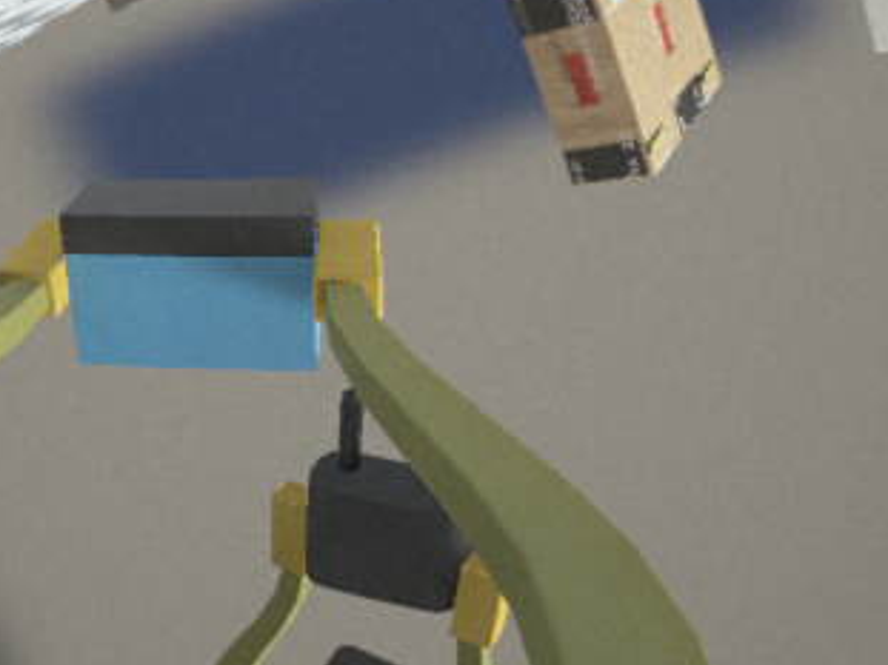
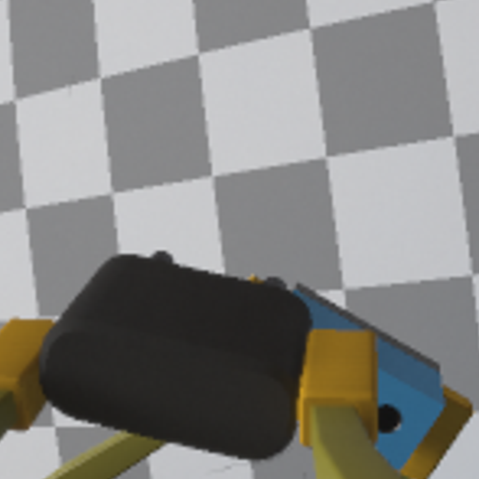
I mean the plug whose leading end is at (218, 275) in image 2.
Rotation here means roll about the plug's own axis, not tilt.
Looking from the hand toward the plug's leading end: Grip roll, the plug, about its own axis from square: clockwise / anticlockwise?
clockwise
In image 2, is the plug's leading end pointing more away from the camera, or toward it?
away
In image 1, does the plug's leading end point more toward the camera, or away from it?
toward
